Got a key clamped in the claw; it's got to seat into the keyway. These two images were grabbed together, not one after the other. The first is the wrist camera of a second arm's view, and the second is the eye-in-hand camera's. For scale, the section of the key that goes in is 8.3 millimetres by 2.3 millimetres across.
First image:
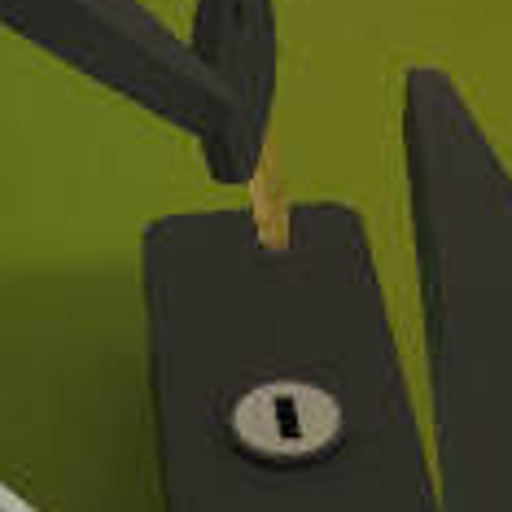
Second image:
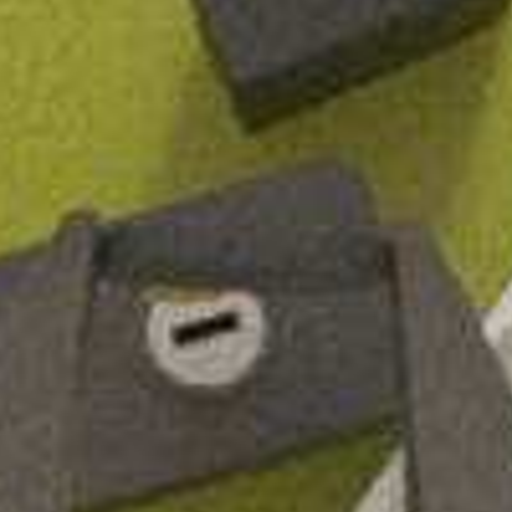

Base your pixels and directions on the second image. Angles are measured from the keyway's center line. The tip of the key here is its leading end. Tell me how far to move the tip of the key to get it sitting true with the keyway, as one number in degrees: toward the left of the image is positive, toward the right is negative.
-15°
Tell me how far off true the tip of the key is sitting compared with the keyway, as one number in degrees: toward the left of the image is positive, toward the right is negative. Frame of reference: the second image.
15°
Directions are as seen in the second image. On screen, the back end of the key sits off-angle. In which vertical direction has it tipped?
Down
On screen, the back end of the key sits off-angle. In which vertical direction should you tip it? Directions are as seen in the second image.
Up
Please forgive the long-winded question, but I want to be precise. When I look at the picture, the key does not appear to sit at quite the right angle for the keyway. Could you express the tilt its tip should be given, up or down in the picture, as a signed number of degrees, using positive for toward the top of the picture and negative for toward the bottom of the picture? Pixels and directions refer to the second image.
-5°
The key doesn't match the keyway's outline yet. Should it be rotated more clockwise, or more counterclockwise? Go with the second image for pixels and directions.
It should be rotated more counterclockwise.
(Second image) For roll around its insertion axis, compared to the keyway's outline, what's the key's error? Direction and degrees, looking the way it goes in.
Clockwise 18°
